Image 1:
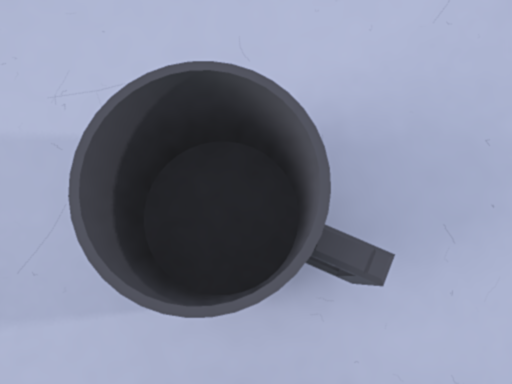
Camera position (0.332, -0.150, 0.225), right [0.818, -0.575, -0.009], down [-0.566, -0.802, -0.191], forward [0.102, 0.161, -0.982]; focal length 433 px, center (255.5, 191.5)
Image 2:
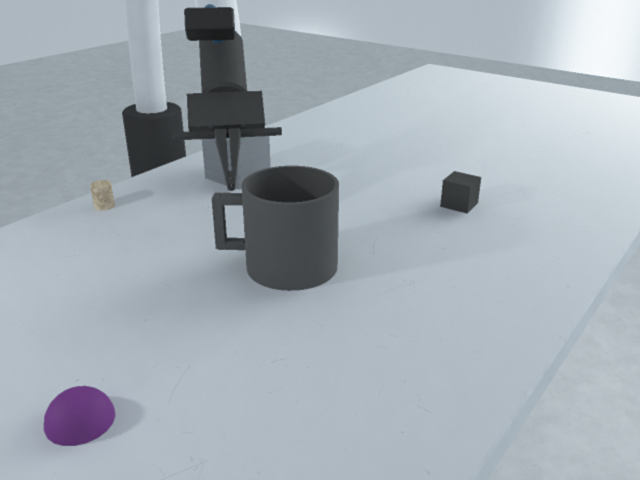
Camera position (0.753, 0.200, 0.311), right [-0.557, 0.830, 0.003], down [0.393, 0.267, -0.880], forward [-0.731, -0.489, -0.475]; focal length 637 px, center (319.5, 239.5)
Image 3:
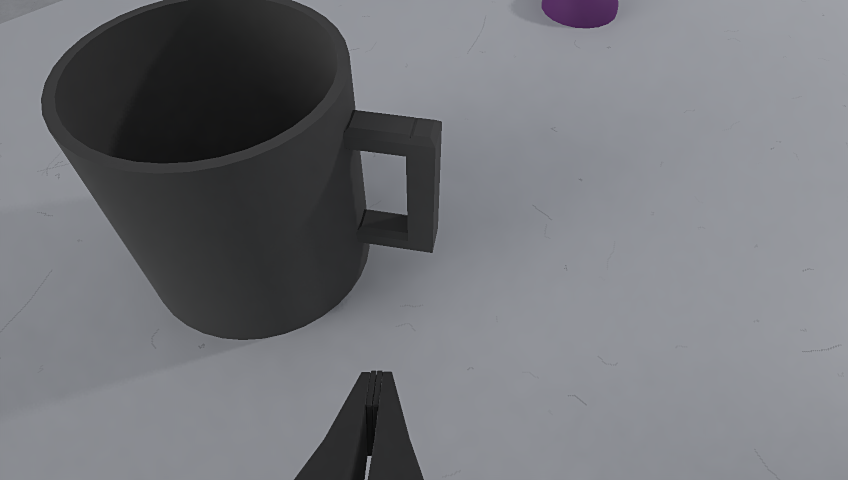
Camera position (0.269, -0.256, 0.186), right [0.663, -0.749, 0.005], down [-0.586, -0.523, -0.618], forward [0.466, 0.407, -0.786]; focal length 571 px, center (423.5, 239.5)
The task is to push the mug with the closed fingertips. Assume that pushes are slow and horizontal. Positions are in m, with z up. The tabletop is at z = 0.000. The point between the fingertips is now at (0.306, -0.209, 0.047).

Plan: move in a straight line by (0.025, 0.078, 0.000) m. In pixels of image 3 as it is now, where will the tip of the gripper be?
(260, 190)

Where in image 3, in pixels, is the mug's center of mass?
(258, 187)

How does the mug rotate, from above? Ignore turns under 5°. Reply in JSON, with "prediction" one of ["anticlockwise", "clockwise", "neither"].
{"prediction": "neither"}

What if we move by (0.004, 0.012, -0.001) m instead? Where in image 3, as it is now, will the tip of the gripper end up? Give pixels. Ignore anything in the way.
(354, 356)

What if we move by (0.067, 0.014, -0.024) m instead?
(486, 262)

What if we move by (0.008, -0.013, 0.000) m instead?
(435, 403)

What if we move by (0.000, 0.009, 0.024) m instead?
(341, 323)
